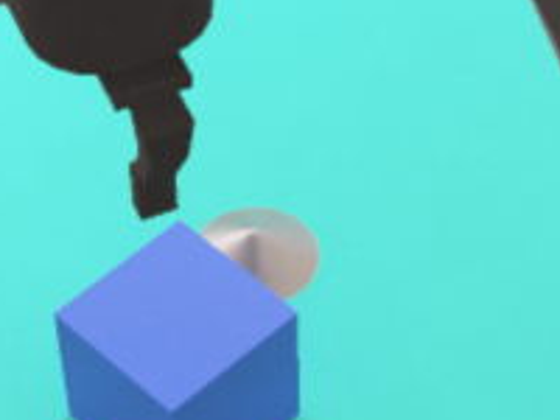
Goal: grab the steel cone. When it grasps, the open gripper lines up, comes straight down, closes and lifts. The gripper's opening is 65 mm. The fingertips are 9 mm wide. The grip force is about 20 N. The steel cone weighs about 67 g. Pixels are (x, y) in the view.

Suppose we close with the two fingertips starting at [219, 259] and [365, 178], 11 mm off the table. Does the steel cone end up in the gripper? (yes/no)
no
